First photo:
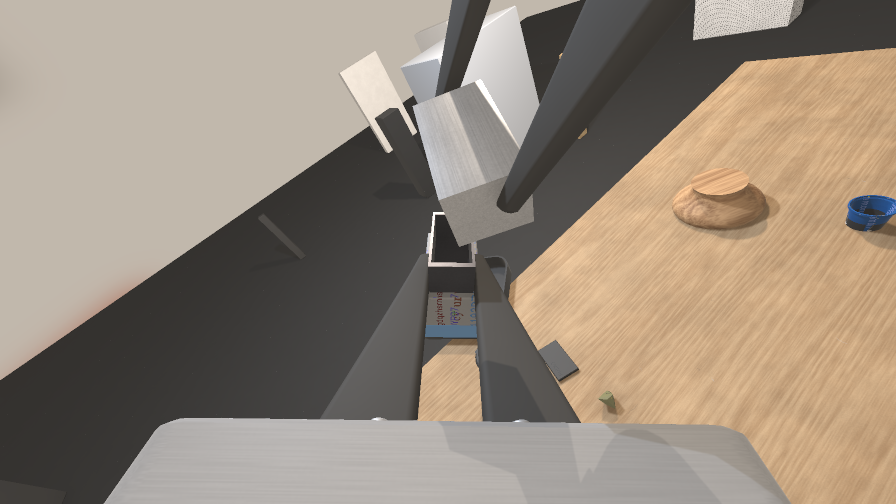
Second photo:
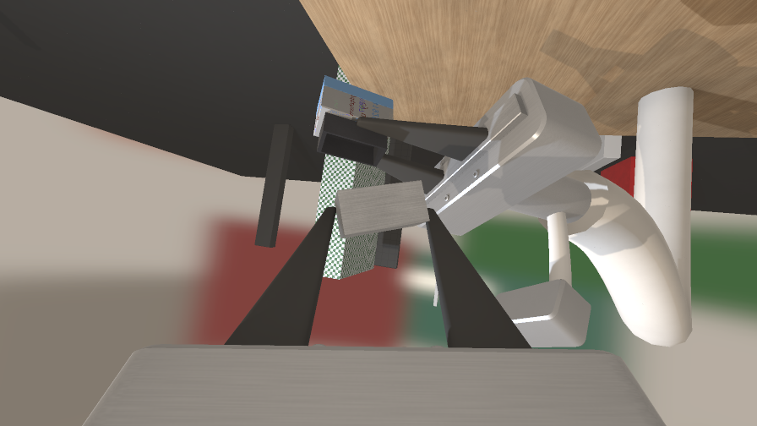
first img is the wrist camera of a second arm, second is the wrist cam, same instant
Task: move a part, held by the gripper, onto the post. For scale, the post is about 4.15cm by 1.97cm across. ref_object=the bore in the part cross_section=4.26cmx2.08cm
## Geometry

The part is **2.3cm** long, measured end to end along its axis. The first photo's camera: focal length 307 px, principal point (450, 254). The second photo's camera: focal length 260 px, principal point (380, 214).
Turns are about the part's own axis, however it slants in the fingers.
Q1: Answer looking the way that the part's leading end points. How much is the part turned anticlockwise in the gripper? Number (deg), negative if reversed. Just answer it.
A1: -13
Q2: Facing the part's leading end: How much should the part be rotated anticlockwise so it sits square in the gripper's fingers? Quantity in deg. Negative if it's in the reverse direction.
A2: -13
